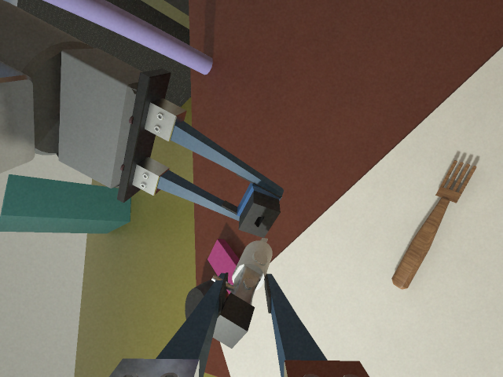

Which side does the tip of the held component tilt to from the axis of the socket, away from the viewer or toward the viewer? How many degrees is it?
away, 8°
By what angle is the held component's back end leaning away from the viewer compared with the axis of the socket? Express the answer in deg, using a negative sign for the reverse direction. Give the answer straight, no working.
-8
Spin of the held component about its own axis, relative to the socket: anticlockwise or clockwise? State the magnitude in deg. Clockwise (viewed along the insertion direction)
clockwise, 2°
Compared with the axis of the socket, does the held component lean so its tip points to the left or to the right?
right
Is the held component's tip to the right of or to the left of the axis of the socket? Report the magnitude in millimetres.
right, 2.0 mm
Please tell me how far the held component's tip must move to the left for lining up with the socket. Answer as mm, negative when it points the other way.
2.0
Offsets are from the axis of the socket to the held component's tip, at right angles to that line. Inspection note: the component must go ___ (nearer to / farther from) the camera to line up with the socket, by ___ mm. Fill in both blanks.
Nearer to, 9.3 mm
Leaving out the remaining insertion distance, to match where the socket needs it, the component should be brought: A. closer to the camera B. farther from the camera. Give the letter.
A
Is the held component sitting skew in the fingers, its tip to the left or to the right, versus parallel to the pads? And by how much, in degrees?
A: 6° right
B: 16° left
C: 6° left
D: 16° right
D
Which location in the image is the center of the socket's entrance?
(258, 221)
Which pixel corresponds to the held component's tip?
(262, 241)
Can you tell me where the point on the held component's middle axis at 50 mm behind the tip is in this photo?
(233, 314)
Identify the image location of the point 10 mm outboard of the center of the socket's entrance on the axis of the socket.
(259, 233)
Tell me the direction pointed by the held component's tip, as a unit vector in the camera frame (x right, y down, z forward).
[0.27, -0.44, 0.86]
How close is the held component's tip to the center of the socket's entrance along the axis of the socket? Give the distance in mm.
7.4 mm
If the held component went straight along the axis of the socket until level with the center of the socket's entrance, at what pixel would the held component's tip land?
(262, 232)
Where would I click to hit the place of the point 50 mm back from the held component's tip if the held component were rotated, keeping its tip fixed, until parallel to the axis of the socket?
(264, 327)
